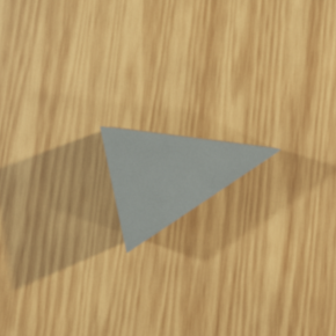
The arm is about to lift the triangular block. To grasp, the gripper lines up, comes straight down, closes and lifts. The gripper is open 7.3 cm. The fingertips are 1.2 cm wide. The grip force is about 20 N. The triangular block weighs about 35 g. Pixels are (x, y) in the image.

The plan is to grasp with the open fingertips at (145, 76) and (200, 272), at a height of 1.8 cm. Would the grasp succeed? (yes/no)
yes
